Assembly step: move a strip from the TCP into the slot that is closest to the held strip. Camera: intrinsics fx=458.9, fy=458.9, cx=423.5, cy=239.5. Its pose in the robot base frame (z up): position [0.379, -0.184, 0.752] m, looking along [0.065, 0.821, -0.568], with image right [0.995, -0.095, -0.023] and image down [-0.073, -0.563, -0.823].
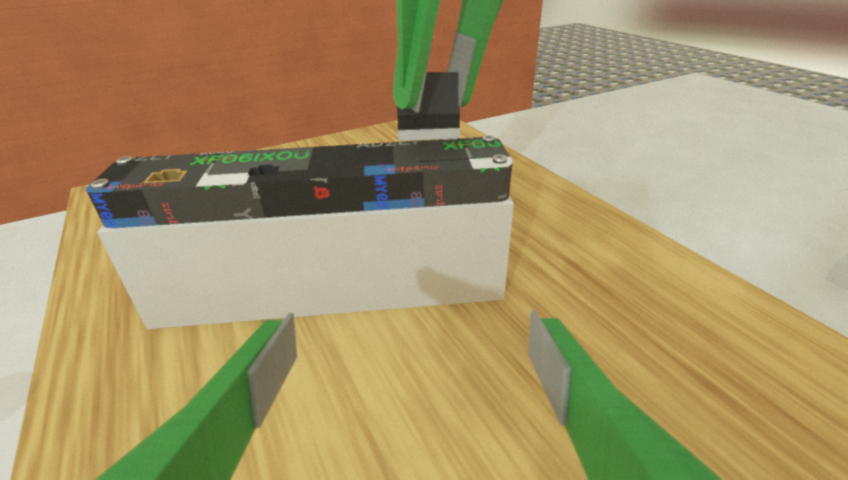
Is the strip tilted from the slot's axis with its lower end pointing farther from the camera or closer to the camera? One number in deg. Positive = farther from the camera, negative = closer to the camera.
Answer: -19
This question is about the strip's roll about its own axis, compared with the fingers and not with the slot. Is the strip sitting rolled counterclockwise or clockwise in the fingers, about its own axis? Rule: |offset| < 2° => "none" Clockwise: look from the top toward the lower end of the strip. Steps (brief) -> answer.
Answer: Across its lower end, its midline runs from (398, 140) to (459, 138)
Square in the fingers, that would run from (403, 141) to (453, 137)
So it's rolled about 26° clockwise
=> Clockwise
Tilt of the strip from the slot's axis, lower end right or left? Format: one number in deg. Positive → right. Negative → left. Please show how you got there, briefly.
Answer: Lower end at (429, 139)
20 mm back along its center line: (428, 88)
If it were straight, that would be at (428, 90)
The difference has a component of 0.7 px left
At about 2.52 px/mm, that's 0.7 / 2.52 = 0.3 mm
Its top leans asin(0.3 / 20) = 1° that way, so its lower end points right
=> +1
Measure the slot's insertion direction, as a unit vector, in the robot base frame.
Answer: [0.00, 0.00, -1.00]
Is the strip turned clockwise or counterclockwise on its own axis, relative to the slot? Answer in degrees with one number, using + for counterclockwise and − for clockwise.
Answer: +5
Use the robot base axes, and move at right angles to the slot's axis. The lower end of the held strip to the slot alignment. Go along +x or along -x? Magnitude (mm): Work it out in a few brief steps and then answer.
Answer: Move right ≈ 9.4 mm, along [0.99, -0.12, 0.00]
Move farther from the camera ≈ 0.9 mm, along [0.12, 0.99, 0.00]
x: 9.4 × 0.99 + 0.9 × 0.12 = 9.4 mm
=> +x, 9.4 mm
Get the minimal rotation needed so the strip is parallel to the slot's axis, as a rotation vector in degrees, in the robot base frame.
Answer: [18, -1, 0]
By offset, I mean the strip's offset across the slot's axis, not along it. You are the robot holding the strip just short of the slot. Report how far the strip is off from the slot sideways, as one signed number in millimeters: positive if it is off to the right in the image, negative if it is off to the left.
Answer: -9.4 mm
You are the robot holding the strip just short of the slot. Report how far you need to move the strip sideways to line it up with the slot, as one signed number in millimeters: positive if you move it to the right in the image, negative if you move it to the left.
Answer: +9.4 mm
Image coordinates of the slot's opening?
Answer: (451, 159)
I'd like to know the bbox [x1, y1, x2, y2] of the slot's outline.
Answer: [420, 156, 483, 161]
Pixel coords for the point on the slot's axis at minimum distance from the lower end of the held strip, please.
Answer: (452, 138)
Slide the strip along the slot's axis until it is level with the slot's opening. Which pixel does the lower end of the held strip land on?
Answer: (429, 160)
